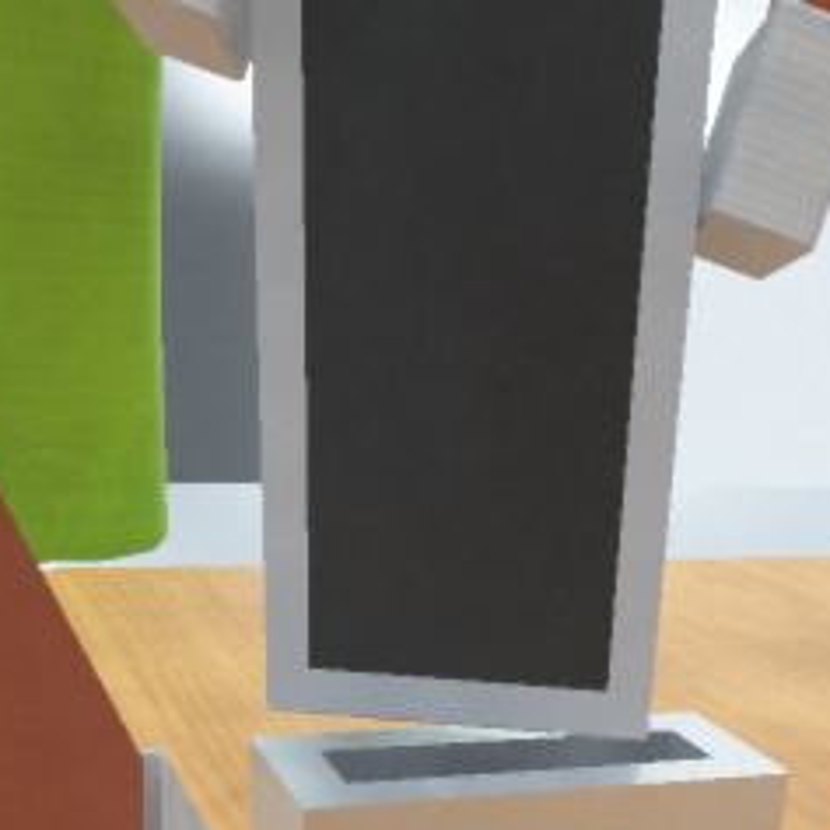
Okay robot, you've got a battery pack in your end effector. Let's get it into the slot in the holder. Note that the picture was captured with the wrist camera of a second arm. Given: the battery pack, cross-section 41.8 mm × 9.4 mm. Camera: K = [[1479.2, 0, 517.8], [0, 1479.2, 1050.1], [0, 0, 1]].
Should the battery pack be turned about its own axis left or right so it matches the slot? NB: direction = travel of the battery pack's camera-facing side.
Right
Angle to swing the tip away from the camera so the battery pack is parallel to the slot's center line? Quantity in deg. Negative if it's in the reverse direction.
2
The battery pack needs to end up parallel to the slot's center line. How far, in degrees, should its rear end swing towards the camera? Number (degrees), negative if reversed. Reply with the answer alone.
2
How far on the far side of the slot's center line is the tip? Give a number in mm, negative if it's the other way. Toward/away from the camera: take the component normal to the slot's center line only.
4
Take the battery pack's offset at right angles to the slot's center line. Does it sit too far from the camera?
Yes.
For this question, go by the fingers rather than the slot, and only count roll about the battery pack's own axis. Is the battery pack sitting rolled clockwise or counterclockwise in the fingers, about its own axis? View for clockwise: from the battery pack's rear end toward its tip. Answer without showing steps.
Clockwise
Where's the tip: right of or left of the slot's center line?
Left
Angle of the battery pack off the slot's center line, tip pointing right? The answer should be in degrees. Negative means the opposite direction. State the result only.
1
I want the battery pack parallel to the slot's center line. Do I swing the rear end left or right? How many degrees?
1° right
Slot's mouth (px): x=521, y=754
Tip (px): x=461, y=715
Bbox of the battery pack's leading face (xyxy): [267, 690, 649, 741]
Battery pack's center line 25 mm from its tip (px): x=470, y=477
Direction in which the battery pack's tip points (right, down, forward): [-0.05, 0.89, 0.46]
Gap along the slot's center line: 3 mm
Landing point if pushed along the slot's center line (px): x=460, y=740
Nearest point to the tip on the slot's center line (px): x=522, y=729
